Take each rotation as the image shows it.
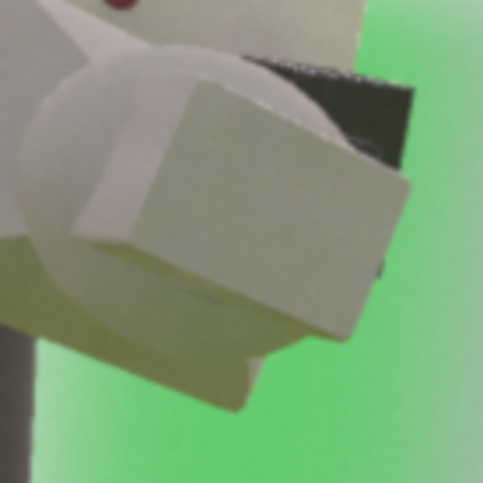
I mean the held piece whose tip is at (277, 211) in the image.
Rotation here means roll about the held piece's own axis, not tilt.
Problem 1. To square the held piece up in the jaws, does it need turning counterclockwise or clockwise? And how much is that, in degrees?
18° counterclockwise
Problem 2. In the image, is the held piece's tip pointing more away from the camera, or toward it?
Toward
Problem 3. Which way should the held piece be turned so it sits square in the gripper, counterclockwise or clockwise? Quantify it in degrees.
18° counterclockwise
